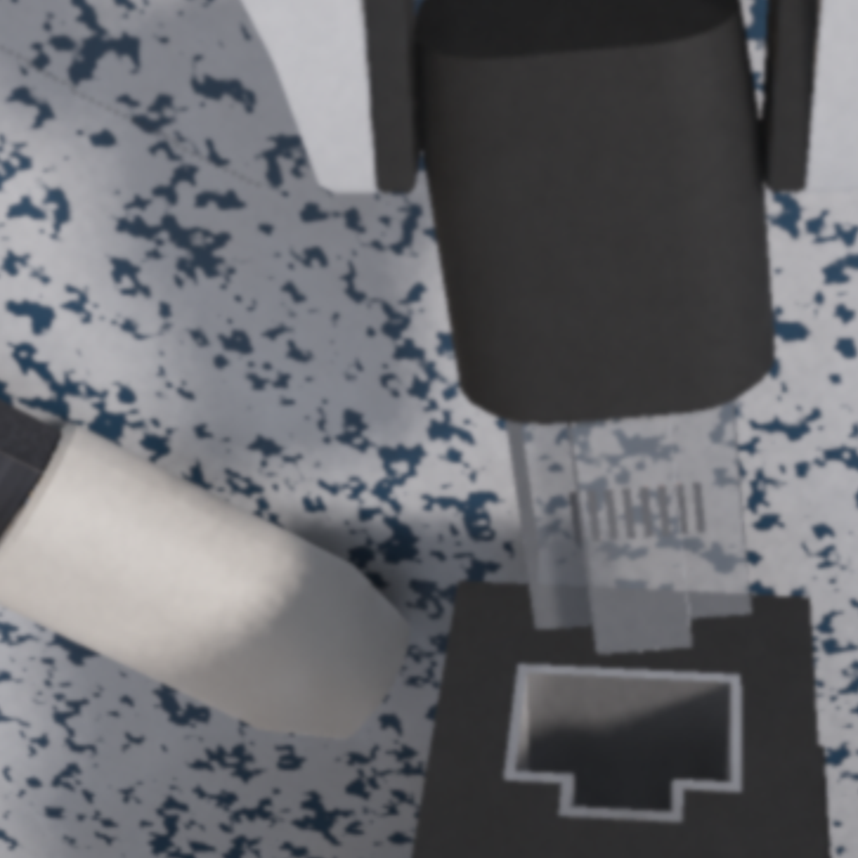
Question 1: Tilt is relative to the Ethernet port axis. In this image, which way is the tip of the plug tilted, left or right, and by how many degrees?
Right, 6 degrees
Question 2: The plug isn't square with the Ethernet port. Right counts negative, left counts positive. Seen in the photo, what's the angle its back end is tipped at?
6°
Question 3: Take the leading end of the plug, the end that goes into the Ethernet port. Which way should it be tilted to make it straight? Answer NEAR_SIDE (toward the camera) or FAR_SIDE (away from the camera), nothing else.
FAR_SIDE
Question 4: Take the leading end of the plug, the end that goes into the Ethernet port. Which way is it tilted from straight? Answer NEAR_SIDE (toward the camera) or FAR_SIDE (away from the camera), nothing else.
NEAR_SIDE
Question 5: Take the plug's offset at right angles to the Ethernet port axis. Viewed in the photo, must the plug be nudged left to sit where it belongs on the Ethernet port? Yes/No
Yes
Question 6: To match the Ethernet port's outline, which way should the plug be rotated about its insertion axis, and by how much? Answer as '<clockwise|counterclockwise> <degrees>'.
clockwise 4
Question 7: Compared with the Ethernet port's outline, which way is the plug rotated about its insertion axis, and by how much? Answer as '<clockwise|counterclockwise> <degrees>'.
counterclockwise 4
